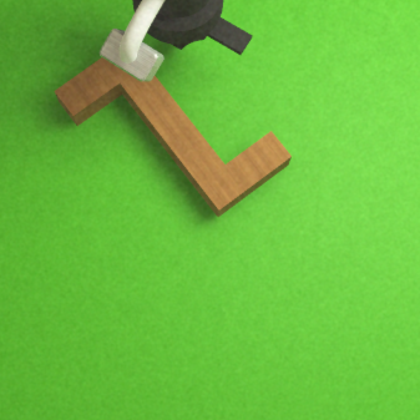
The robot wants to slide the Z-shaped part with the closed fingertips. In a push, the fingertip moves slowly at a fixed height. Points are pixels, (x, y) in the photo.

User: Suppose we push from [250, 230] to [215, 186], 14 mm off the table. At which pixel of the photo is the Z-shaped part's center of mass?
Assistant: [172, 128]

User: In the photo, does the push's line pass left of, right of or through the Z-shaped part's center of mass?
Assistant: Through it

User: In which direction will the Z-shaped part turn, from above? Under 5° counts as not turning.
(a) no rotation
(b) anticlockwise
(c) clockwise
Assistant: a
